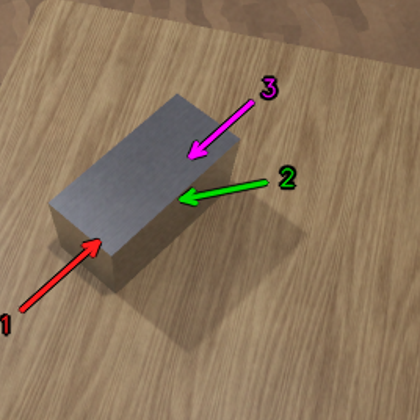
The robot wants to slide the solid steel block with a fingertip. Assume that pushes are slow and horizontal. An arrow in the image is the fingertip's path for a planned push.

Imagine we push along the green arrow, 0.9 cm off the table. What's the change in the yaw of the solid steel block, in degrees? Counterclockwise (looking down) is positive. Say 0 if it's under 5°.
15
